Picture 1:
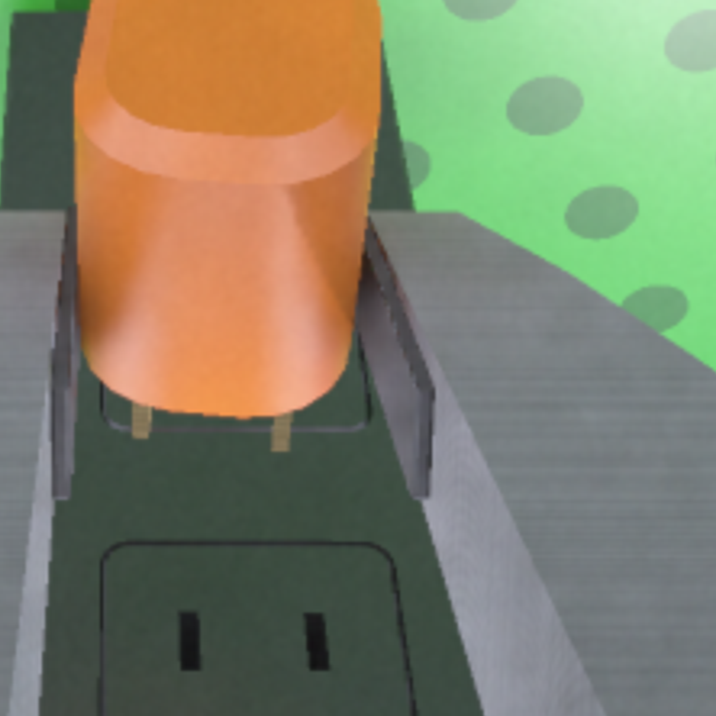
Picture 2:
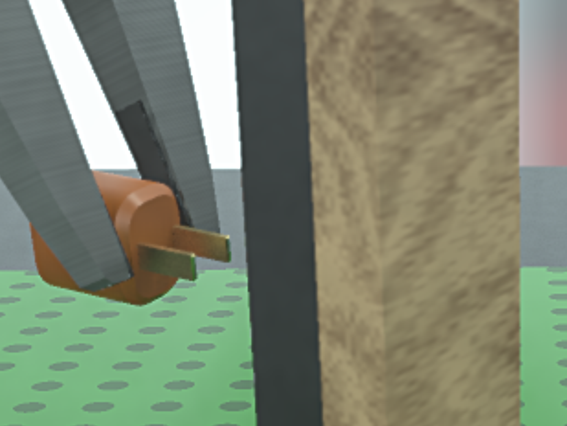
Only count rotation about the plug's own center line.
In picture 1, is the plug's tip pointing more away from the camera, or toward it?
away

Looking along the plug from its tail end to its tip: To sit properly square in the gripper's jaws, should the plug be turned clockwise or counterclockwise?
counterclockwise

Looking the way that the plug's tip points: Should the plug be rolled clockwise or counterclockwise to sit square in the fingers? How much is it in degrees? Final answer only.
6.6° counterclockwise
